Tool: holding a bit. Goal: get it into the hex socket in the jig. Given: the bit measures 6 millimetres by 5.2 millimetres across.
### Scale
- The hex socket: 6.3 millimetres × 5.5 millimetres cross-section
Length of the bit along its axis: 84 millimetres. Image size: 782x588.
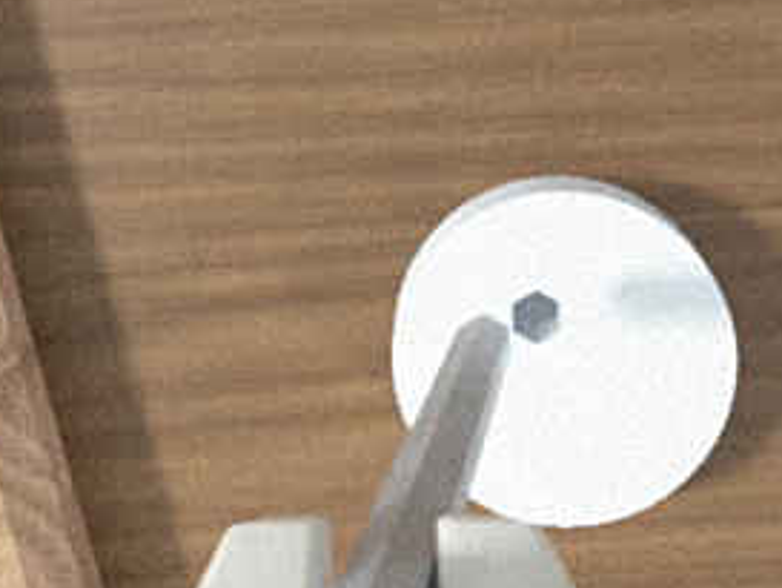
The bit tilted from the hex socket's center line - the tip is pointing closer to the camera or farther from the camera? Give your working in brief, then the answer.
Tip at (484, 340)
50 mm back along its center line: (425, 495)
If it were straight, that would be at (501, 540)
The difference has a component of 51.4 px closer to the camera
At about 13.87 px/mm, that's 51.4 / 13.87 = 3.7 mm
Its back end leans asin(3.7 / 50) = 4° that way, so its tip points farther from the camera
Answer: Farther
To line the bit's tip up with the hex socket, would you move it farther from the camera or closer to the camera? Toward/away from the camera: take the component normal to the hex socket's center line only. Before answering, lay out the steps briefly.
Tip at (484, 340), hex socket at (537, 317)
Gap along the axis ≈ 16.4 mm
Pushed straight in, it lands at (481, 298)
Its miss has a component of 25.8 px closer to the camera
Scale that way ≈ 9.03 px/mm
Offset = 25.8 / 9.03 = 2.9 mm
Answer: Farther
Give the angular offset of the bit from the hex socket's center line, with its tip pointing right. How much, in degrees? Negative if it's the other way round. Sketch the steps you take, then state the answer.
Tip at (484, 340)
50 mm back along its center line: (425, 495)
If it were straight, that would be at (501, 540)
The difference has a component of 68.3 px left
At about 14.2 px/mm, that's 68.3 / 14.2 = 4.8 mm
Its back end leans asin(4.8 / 50) = 6° that way, so its tip points right
Answer: 6
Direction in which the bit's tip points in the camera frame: [0.19, -0.02, 0.98]
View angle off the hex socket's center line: 15 degrees
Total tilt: 7 degrees
